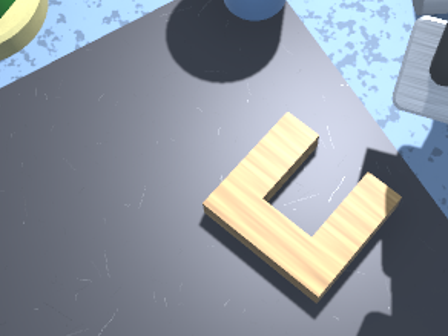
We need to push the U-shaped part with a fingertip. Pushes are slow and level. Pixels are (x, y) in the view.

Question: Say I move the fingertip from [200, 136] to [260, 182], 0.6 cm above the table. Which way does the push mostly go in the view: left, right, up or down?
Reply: right

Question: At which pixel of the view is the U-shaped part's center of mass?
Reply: [296, 210]

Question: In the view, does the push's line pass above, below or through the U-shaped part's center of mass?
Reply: Through it

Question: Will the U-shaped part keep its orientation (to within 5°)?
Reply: Yes
